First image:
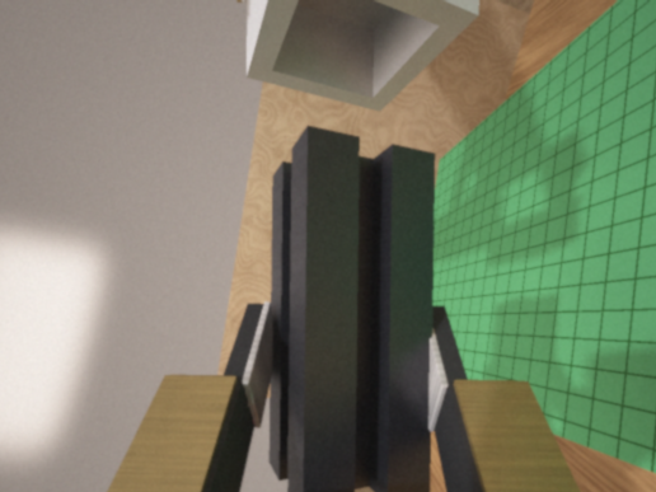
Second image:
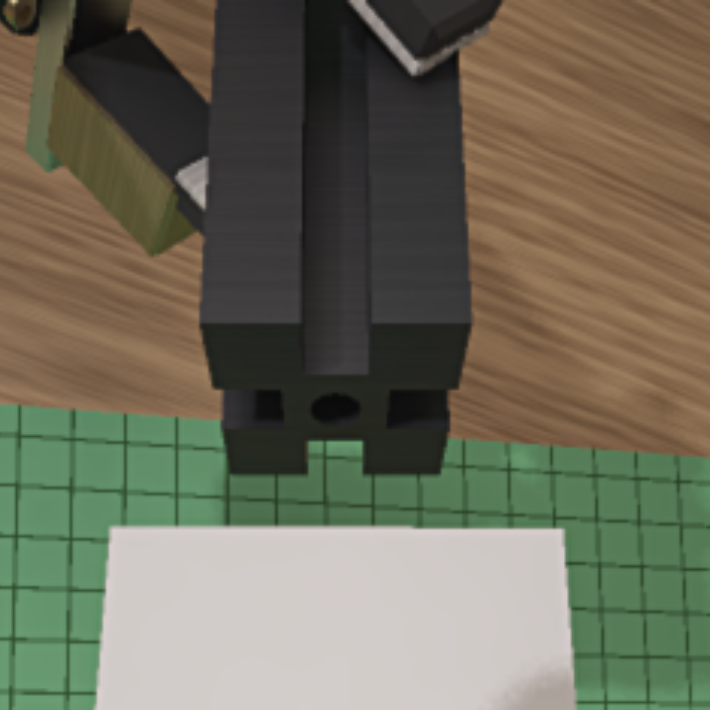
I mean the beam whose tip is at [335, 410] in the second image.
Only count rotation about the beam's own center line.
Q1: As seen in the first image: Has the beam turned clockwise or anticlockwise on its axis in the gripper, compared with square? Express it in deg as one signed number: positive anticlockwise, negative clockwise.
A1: -24
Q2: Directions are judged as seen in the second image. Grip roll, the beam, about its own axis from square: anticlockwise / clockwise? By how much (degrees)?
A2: anticlockwise, 24°
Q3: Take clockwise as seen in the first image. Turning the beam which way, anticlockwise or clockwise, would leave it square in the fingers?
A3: anticlockwise
